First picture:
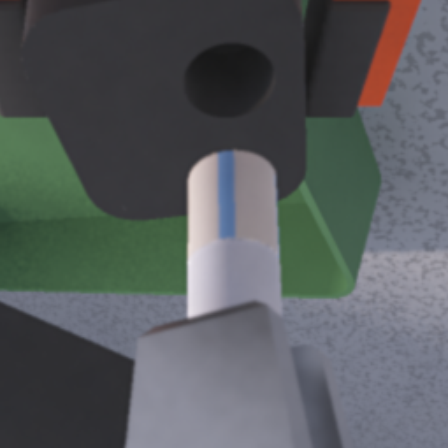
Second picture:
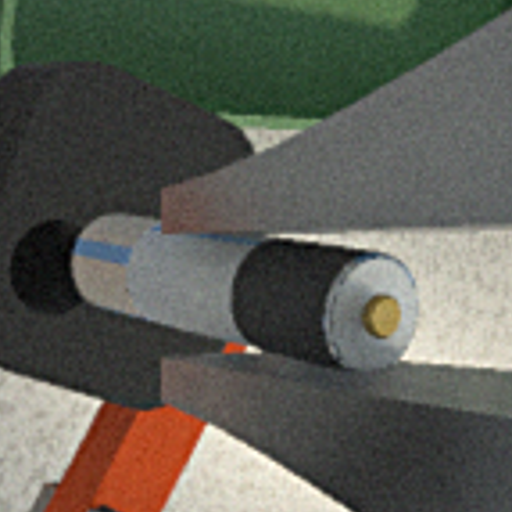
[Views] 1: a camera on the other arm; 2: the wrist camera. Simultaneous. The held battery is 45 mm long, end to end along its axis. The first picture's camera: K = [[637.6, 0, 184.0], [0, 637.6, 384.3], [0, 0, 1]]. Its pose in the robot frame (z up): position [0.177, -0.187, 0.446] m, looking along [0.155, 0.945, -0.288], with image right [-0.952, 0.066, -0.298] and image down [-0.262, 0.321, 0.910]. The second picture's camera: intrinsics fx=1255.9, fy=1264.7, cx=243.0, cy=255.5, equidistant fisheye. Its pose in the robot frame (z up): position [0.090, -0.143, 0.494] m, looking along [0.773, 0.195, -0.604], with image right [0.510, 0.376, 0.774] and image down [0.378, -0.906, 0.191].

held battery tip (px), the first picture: (232,177)
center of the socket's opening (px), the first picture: (229,82)
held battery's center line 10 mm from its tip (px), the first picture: (233,248)
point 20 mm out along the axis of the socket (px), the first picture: (234,214)
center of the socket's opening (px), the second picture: (53,268)
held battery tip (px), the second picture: (112,261)
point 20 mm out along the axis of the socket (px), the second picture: (134,292)
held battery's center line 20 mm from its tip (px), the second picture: (213,281)
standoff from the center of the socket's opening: 13 mm
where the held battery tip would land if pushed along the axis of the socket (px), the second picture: (63,248)
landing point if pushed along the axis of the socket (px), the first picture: (228,99)
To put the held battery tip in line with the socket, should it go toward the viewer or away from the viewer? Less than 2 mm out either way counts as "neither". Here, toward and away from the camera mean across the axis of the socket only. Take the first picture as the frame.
toward
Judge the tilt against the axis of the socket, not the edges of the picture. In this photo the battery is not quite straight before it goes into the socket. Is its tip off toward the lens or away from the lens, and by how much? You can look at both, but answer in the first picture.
Toward the lens, 2°
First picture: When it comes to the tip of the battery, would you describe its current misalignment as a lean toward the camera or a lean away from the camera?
Toward
